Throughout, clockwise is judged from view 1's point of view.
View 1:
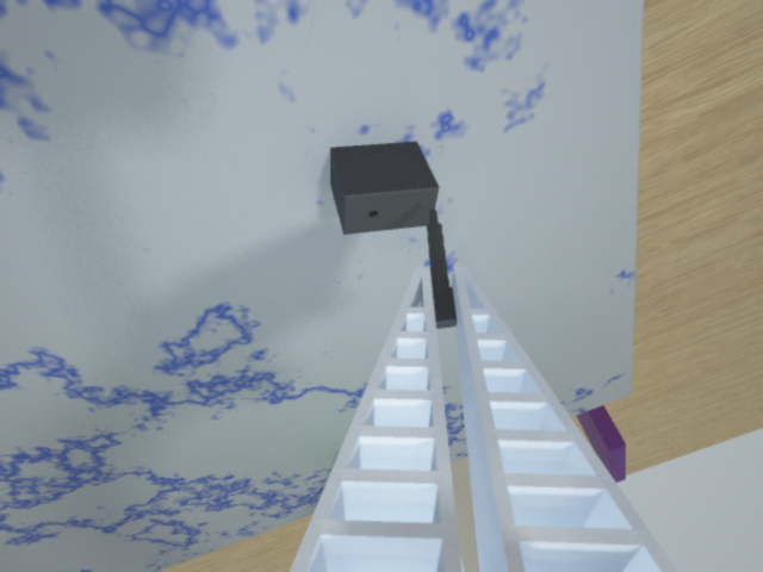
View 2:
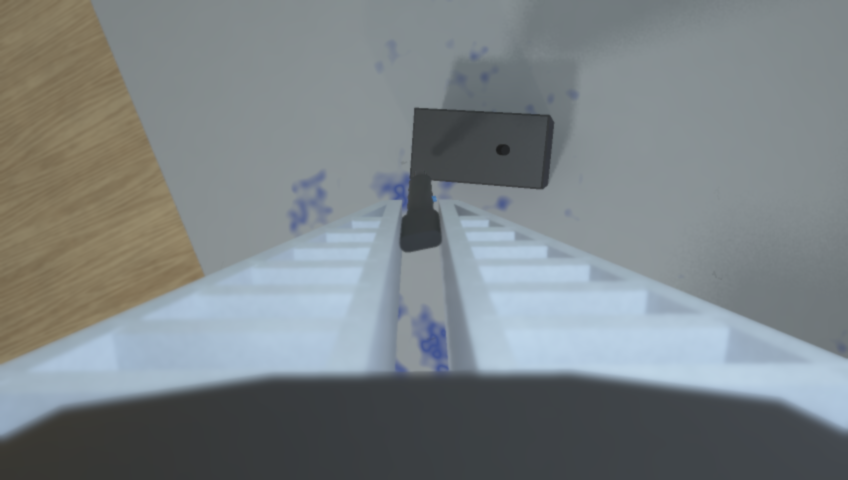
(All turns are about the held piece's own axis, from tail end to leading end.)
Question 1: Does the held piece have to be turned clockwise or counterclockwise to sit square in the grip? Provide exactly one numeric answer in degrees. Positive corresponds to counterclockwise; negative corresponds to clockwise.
-12
